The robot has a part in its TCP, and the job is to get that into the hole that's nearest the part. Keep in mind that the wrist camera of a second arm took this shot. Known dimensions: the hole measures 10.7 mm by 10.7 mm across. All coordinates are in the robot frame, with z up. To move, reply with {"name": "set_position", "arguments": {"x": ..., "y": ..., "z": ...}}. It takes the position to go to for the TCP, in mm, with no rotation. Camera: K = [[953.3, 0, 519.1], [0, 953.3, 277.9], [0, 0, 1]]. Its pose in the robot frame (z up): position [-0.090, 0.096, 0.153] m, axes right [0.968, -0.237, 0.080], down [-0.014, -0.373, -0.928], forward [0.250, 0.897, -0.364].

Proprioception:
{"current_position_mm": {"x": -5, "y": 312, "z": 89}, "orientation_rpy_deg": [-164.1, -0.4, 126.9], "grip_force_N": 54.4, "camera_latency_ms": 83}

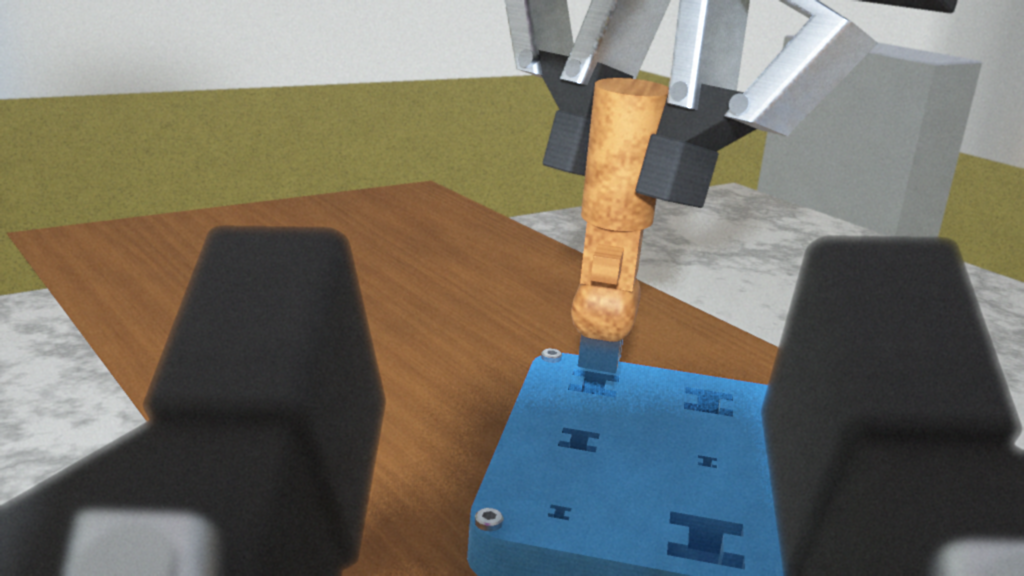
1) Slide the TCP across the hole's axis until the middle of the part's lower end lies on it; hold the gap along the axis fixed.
{"name": "set_position", "arguments": {"x": -7, "y": 316, "z": 89}}

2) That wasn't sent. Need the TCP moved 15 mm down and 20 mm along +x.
{"name": "set_position", "arguments": {"x": 15, "y": 312, "z": 74}}
